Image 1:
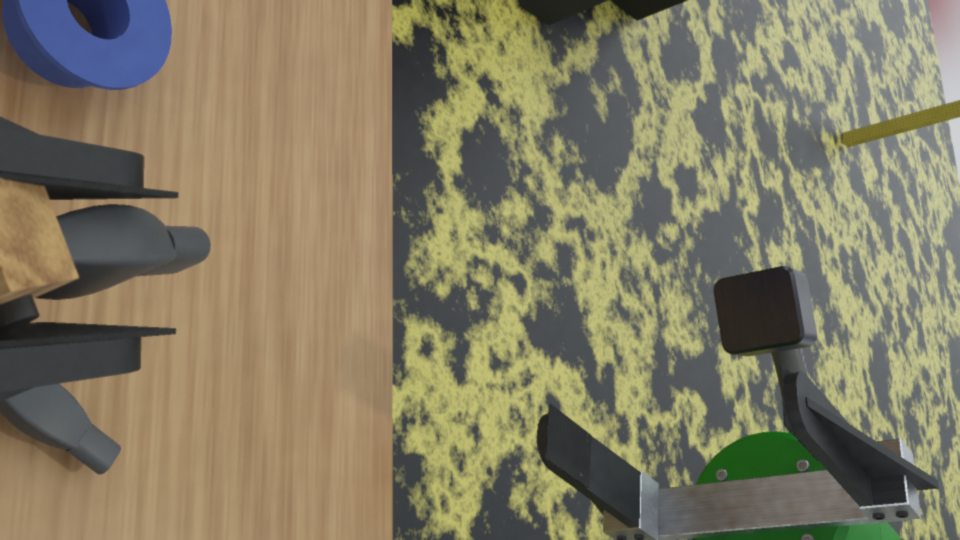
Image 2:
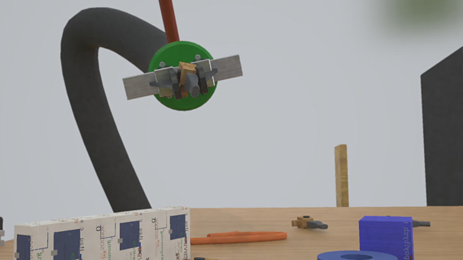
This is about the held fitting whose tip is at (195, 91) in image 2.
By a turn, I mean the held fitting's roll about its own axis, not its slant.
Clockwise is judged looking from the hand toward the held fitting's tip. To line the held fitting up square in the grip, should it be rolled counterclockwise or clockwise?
clockwise
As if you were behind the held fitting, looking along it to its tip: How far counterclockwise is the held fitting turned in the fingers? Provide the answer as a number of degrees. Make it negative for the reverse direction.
23
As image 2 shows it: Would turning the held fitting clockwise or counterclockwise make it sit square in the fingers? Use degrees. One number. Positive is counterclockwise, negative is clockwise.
23
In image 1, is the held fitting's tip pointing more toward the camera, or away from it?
away
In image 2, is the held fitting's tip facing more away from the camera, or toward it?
toward
